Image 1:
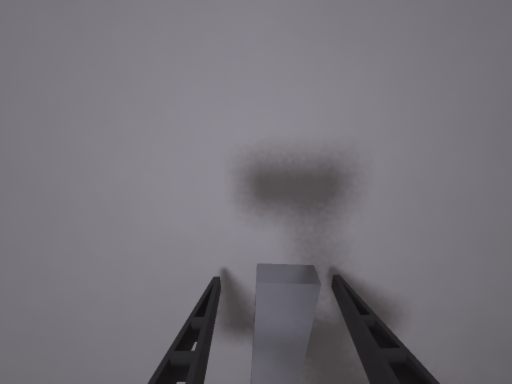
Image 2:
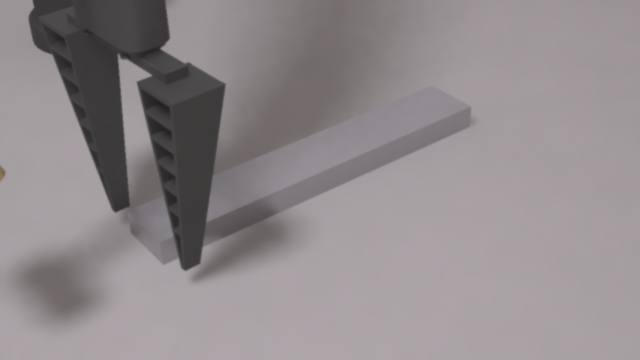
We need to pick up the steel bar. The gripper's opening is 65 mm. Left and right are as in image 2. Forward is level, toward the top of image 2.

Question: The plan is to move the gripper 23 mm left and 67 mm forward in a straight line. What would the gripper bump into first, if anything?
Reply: The steel bar
